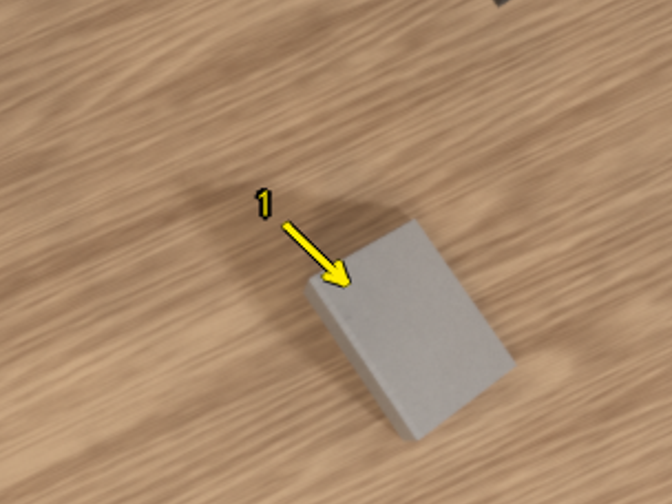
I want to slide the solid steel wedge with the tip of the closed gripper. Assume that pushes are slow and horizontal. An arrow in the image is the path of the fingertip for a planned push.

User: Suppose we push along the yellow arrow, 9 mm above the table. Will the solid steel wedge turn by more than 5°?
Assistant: No.
